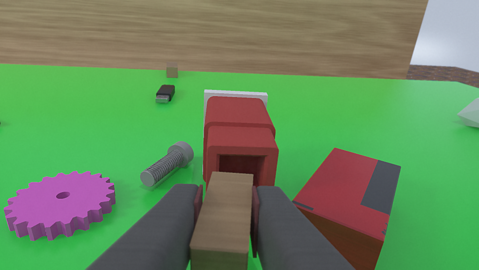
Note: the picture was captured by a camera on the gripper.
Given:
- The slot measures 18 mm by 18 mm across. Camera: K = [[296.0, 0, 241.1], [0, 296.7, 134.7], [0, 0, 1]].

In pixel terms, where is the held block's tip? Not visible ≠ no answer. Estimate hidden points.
(232,189)
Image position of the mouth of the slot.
(241,177)
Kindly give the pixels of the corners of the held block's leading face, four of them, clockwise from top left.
(214,172), (251,174), (249,206), (213,203)
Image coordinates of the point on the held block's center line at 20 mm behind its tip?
(226,224)
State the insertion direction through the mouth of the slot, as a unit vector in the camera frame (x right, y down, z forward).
[-0.07, -0.40, 0.91]
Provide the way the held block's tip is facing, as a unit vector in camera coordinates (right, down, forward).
[0.07, -0.39, 0.92]
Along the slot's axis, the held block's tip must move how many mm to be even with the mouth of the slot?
7.2 mm
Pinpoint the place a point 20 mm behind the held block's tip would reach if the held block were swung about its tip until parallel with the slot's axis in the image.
(234,225)
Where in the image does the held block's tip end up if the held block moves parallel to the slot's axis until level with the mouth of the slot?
(231,179)
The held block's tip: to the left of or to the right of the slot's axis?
left
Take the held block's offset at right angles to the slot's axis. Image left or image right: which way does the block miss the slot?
Image left
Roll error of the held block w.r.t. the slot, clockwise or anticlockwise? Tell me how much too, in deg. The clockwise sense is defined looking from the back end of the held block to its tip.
1.6° anticlockwise
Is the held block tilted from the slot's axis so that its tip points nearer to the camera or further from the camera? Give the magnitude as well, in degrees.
1.1° further
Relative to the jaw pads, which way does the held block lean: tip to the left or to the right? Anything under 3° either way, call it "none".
right
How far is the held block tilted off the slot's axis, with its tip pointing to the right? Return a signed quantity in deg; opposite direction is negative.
+7.7
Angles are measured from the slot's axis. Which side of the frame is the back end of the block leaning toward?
Left
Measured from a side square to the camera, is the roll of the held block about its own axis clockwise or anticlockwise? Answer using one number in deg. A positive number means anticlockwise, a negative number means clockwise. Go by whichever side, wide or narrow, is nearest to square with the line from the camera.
+6.5
